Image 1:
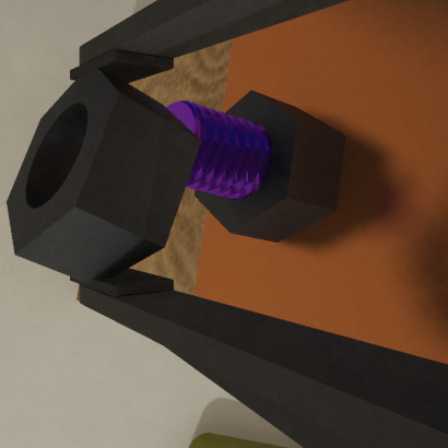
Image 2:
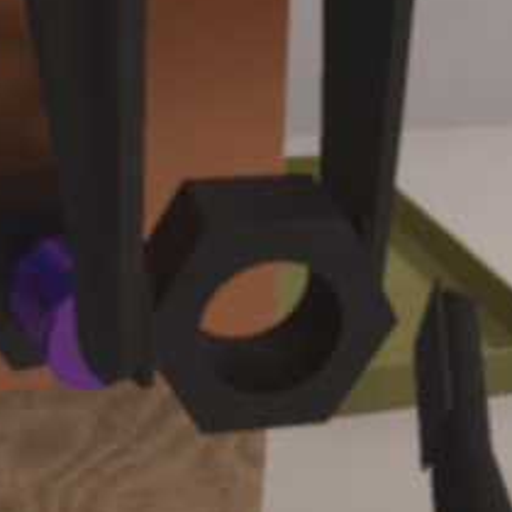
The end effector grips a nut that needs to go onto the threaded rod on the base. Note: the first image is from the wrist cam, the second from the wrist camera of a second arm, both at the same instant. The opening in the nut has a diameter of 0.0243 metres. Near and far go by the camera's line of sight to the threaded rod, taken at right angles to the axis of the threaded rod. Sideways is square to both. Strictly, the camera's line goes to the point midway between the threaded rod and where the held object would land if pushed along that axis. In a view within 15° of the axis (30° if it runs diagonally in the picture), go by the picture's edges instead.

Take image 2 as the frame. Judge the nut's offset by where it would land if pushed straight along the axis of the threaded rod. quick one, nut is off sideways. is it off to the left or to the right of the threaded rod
to the right
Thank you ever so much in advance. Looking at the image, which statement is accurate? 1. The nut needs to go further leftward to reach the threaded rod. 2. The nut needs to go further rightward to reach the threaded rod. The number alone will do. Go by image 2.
1
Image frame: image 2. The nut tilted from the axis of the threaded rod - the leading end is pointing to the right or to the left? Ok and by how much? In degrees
10° right
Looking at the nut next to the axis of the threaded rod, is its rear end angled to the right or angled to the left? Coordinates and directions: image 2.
Left
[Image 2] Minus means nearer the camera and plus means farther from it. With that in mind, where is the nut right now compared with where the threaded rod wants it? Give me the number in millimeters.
-3.6 mm
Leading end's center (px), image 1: [131, 193]
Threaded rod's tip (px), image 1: [169, 139]
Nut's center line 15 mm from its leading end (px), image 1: [76, 165]
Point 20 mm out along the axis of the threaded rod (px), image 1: [108, 122]
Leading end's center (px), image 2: [242, 276]
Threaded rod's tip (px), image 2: [101, 339]
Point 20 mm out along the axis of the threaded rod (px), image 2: [139, 388]
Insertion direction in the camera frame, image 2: [-0.35, -0.46, 0.81]
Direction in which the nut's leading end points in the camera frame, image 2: [-0.15, -0.50, 0.85]
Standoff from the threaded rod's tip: 21.5 mm
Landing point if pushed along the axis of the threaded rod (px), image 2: [192, 232]
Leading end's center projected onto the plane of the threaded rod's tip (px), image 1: [205, 209]
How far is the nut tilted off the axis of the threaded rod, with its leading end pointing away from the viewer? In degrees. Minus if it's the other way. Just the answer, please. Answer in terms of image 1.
-3
